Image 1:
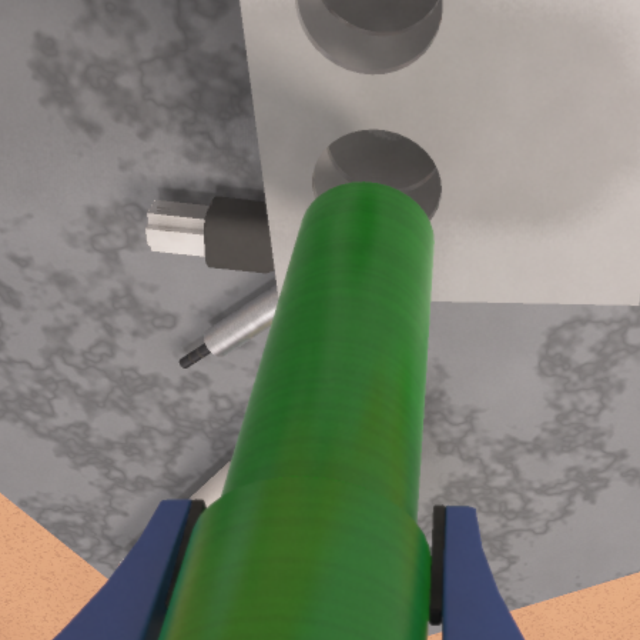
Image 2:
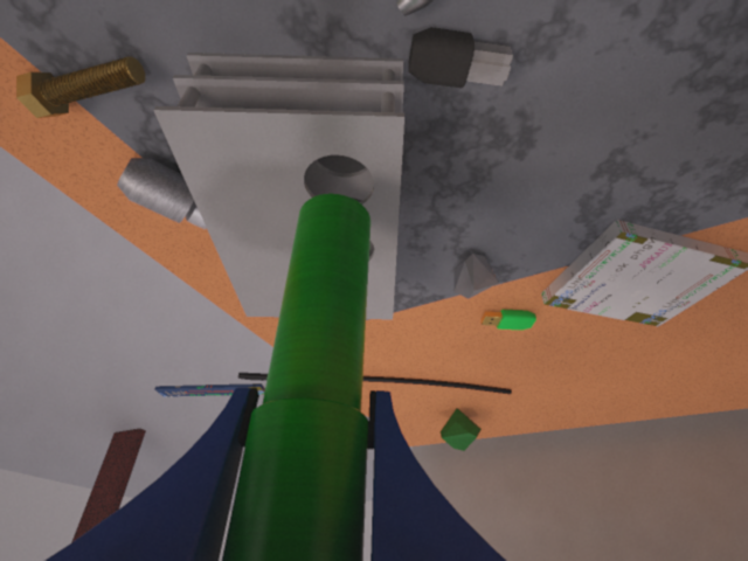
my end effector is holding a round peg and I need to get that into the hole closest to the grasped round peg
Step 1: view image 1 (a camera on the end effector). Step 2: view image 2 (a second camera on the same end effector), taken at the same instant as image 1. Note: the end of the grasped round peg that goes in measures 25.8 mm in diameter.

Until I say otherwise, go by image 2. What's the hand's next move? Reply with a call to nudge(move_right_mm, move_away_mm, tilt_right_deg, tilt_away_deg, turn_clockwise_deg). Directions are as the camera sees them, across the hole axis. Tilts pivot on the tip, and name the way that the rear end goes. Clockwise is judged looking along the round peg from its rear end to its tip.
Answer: nudge(-0.1, 0.1, 0, 0, 0)

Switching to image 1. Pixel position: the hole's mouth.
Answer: (377, 188)

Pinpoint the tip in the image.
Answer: (367, 240)

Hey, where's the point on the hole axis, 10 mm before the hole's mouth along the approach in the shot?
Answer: (372, 213)

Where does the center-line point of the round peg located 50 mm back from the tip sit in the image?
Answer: (334, 430)

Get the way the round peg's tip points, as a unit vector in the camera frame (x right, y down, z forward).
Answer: [0.00, -0.58, 0.81]

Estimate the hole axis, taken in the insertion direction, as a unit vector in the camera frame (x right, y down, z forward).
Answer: [0.00, -0.58, 0.81]

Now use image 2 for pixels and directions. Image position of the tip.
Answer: (335, 220)

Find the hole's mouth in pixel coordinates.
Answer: (339, 184)

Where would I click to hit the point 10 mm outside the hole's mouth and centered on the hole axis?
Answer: (337, 201)

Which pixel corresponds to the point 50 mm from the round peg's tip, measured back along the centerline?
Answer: (320, 345)

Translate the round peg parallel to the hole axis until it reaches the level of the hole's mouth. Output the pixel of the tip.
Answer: (339, 183)

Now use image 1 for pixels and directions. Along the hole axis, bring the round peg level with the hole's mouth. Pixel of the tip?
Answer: (376, 188)
